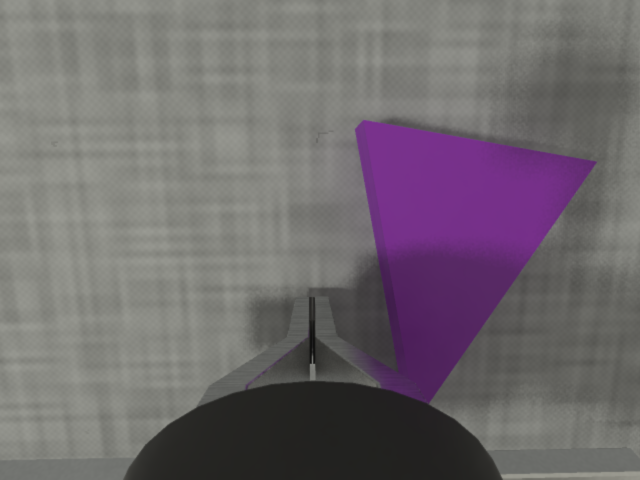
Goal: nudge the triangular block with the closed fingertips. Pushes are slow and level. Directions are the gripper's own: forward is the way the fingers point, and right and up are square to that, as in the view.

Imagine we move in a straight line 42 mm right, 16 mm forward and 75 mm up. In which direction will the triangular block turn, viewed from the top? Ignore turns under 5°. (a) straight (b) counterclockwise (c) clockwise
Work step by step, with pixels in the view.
The push goes from [312, 317] to [431, 106].
In the view, it goes mostly up.
The center of mass is at [445, 237]. Projected to the push's height, it's at [440, 235].
The push's line passes left of the center of mass.
Pushing up, left of the center of mass, turns it clockwise.
Answer: c

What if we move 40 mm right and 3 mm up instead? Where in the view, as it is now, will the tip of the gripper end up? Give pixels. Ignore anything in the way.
[417, 309]
